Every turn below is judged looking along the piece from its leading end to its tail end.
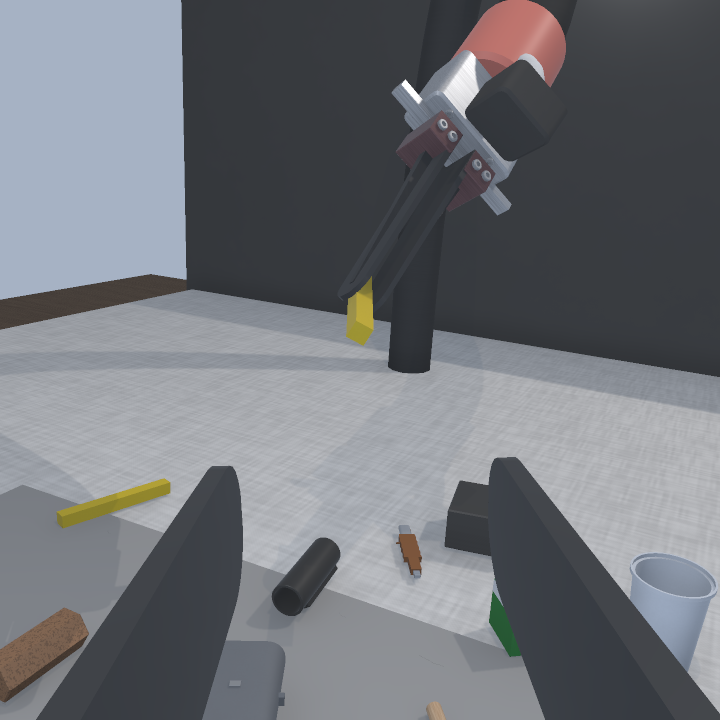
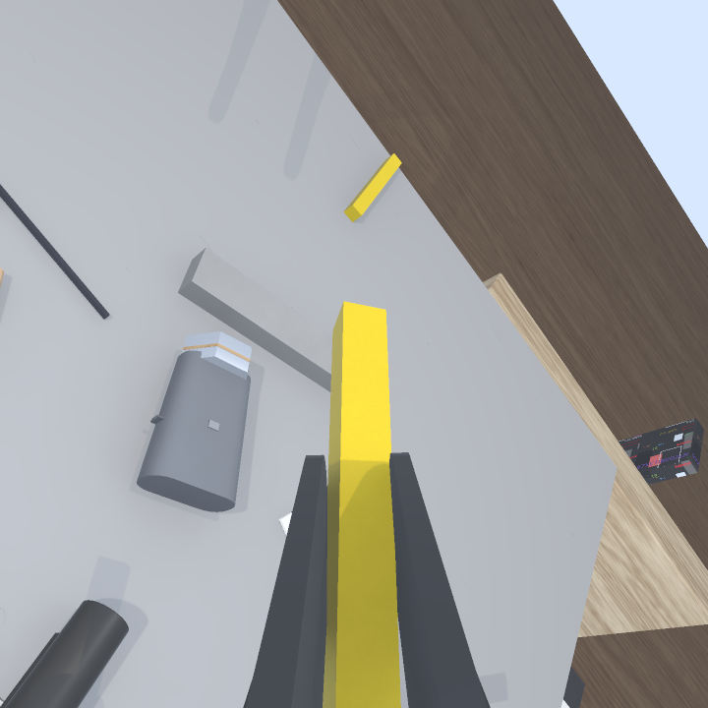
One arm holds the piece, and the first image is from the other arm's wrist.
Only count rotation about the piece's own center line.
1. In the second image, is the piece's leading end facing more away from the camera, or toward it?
away
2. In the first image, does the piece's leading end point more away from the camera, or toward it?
toward
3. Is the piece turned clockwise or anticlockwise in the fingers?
anticlockwise
